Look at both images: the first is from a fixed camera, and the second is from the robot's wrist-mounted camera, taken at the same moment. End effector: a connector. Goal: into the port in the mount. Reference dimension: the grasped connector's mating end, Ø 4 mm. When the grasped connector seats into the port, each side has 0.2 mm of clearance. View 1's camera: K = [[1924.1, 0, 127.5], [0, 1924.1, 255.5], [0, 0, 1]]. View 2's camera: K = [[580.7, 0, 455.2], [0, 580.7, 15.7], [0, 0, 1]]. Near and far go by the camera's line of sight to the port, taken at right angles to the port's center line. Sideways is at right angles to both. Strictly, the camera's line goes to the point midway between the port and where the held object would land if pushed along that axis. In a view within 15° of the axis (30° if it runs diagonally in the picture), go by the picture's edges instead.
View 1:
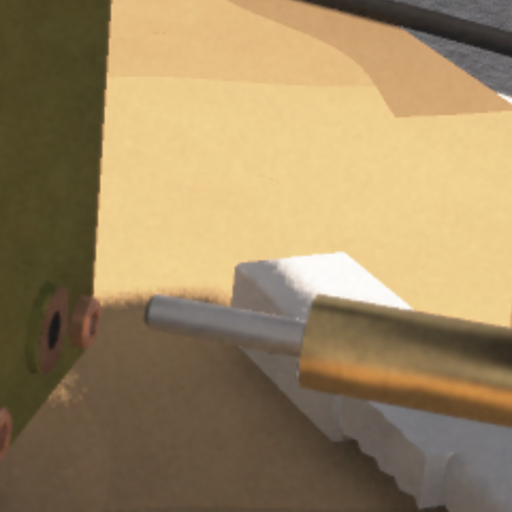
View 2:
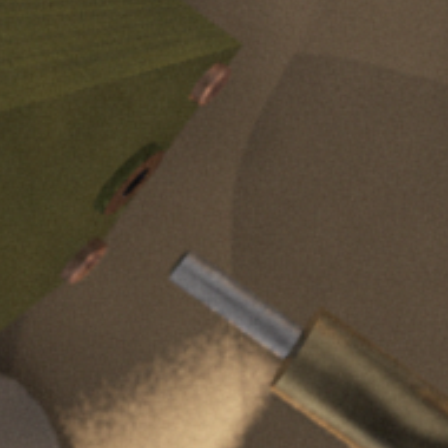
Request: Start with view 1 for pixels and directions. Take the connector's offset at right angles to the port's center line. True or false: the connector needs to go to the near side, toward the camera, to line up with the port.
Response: False
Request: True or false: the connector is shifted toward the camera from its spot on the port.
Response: True
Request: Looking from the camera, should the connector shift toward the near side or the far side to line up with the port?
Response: Far side
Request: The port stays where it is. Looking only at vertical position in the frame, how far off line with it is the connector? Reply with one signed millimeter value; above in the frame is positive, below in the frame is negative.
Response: +4.0 mm
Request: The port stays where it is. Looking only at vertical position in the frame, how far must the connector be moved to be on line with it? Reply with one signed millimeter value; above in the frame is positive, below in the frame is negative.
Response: -4.0 mm
